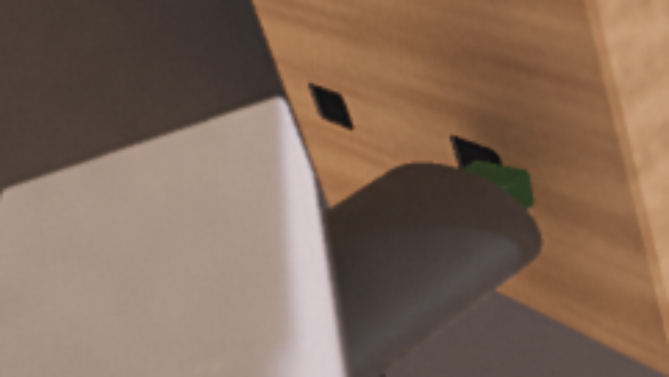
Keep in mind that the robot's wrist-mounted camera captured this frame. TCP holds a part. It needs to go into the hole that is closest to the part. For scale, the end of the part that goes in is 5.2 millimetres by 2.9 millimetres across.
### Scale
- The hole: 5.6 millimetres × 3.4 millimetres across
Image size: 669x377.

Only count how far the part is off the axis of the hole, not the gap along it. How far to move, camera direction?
3.3 mm away from the camera.
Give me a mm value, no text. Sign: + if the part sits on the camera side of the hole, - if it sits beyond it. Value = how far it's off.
3.3
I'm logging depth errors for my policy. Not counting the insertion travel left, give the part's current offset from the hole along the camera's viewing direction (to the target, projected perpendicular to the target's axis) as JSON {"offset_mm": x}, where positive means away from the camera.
{"offset_mm": -3.3}
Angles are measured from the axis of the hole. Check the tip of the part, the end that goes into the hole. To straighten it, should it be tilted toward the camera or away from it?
Toward the camera
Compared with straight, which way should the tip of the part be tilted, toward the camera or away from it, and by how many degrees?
Toward the camera, 13°
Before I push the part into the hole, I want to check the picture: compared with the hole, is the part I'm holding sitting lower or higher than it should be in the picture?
lower
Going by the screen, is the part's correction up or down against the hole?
The correction is up on the screen.
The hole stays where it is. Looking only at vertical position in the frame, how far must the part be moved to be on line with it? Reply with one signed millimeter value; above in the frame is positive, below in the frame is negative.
+2.2 mm
